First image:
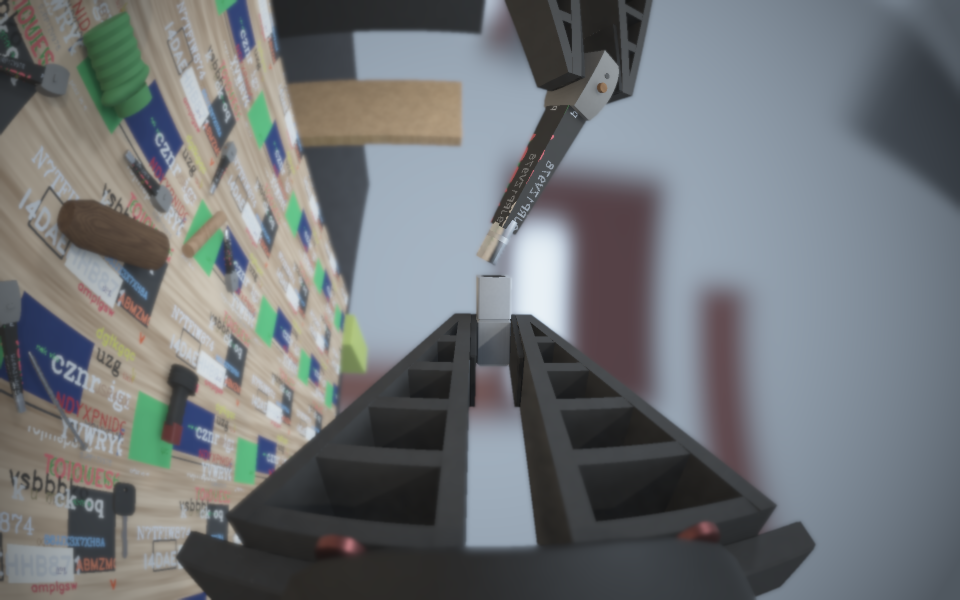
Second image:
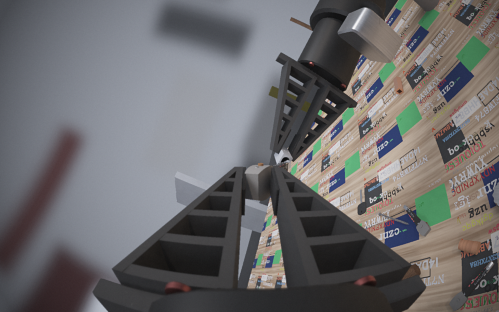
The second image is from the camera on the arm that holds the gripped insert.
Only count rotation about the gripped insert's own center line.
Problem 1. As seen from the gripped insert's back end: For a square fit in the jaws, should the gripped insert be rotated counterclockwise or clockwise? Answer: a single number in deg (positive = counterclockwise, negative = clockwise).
-3
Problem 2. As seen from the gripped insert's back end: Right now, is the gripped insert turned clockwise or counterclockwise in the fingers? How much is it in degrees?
3° counterclockwise
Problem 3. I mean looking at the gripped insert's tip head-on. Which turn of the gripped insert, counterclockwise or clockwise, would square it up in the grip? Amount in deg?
3° counterclockwise
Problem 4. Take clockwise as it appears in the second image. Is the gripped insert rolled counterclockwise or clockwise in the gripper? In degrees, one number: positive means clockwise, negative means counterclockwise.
-3
